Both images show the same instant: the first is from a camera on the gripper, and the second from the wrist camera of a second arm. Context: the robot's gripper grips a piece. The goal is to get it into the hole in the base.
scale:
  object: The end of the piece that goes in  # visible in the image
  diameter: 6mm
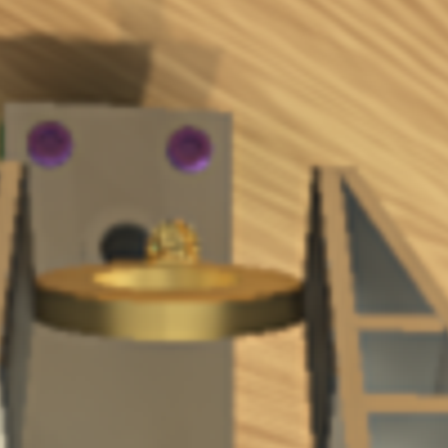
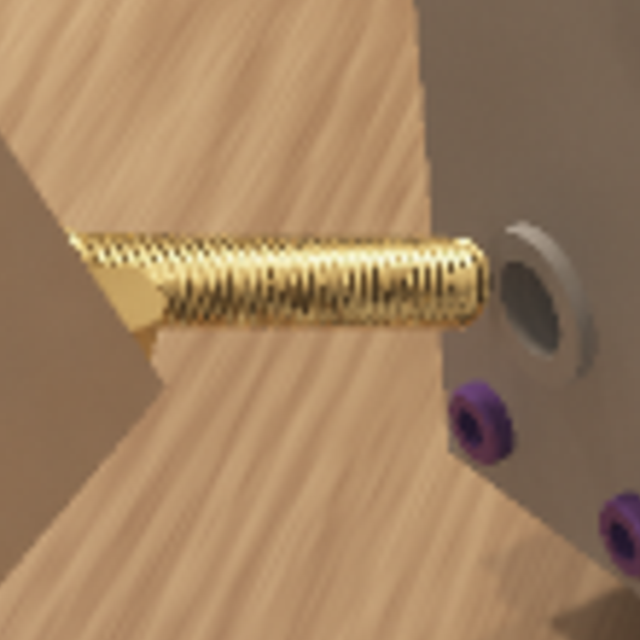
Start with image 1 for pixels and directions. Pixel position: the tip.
(174, 244)
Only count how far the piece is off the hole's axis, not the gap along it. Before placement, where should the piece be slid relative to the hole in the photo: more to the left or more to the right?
It should be slid more to the left.
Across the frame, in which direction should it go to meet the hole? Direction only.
left
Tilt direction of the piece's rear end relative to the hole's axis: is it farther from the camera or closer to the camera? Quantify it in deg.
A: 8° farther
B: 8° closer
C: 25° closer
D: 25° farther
C
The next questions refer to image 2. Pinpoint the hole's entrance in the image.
(529, 309)
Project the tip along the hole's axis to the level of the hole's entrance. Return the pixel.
(480, 274)
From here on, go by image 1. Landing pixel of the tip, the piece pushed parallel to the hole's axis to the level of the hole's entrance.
(172, 248)
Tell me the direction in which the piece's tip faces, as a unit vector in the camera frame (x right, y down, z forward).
[0.02, -0.15, 0.99]
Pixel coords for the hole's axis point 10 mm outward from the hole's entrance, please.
(132, 219)
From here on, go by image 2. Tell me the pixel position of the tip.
(461, 282)
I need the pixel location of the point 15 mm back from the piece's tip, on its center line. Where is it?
(290, 282)
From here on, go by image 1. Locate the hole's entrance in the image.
(126, 247)
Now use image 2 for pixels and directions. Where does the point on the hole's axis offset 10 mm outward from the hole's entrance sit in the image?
(401, 365)
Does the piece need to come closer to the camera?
Yes.
